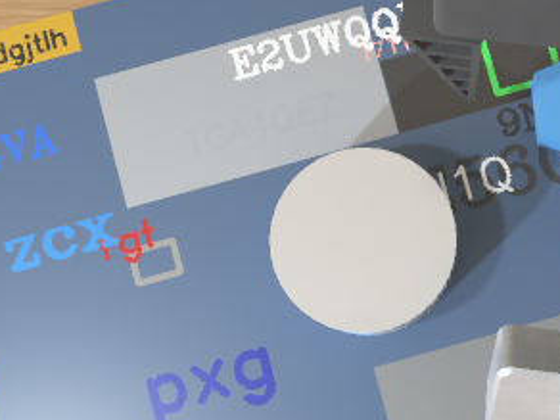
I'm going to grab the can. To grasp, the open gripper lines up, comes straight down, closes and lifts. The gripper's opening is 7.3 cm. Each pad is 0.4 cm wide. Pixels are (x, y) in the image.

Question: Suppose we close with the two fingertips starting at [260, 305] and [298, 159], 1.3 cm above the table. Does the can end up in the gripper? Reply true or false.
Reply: false
